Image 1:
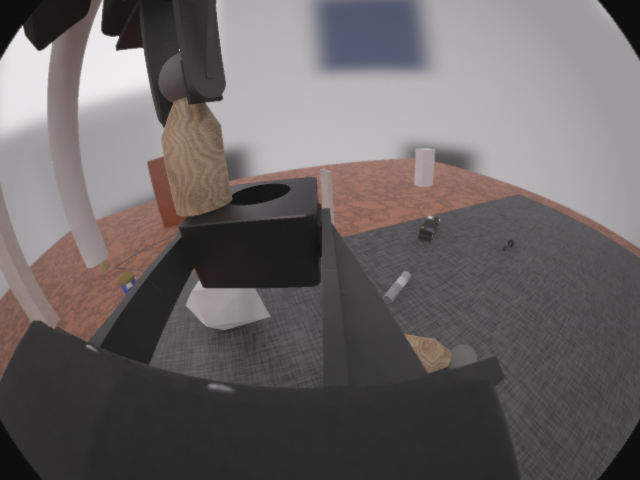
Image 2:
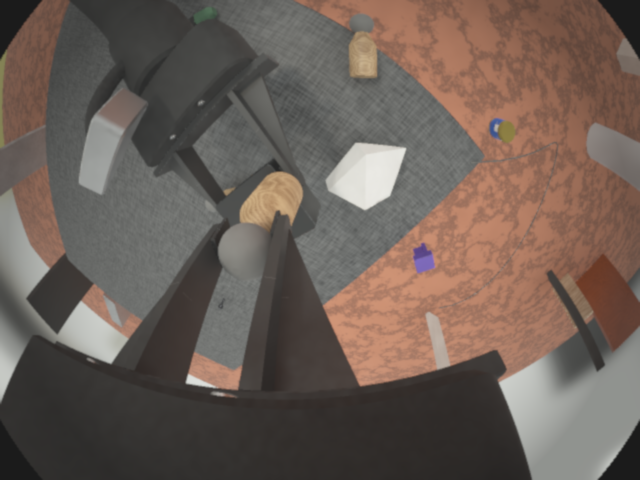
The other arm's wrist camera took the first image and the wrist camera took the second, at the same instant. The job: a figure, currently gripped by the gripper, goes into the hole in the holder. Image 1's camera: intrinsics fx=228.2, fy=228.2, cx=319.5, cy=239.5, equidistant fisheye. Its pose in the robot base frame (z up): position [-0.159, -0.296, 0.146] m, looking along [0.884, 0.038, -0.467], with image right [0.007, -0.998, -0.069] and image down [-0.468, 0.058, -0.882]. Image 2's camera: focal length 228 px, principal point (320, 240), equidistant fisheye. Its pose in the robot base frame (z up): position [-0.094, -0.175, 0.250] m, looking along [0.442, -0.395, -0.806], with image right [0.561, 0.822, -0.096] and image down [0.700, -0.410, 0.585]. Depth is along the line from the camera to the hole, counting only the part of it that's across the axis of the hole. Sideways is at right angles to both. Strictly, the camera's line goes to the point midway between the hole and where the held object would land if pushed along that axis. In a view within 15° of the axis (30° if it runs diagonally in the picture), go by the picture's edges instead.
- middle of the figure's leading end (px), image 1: (204, 205)
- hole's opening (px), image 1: (258, 193)
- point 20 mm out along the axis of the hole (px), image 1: (251, 152)
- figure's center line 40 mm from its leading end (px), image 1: (189, 120)
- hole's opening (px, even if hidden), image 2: (265, 221)
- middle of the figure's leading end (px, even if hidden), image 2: (281, 192)
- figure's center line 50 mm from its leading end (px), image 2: (255, 237)
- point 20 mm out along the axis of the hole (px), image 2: (255, 236)
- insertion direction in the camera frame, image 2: [0.11, -0.56, 0.82]
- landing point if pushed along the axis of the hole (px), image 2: (281, 191)
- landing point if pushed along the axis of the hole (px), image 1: (204, 206)
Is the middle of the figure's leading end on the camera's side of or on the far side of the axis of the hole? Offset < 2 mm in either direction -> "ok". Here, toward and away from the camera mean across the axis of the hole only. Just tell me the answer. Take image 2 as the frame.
camera's side
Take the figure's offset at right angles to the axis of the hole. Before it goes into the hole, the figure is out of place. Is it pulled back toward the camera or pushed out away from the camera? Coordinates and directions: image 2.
Pulled back
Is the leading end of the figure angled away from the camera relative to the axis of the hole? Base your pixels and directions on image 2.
no
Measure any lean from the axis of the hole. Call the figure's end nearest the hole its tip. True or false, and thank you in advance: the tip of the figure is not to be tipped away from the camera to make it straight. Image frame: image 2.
False
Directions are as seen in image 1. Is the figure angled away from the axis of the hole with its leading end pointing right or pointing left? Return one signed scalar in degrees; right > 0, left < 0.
-2
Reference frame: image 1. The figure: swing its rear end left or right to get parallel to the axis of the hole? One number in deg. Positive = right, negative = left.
-2
